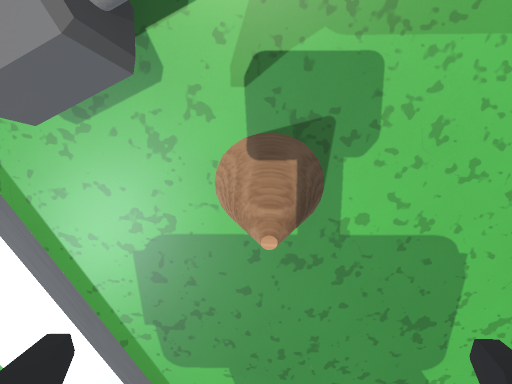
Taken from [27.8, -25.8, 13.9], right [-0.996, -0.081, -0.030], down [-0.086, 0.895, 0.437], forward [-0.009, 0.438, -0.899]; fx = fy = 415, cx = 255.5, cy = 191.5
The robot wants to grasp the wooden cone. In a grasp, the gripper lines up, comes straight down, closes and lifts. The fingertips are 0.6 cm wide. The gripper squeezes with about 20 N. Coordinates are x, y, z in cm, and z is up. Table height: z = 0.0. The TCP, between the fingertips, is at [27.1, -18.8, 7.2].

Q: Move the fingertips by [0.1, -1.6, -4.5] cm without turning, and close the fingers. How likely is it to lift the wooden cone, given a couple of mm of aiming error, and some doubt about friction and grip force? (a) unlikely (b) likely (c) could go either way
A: a

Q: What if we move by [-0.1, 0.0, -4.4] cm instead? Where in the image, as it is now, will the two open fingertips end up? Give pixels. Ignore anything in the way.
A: [134, 236] and [412, 238]
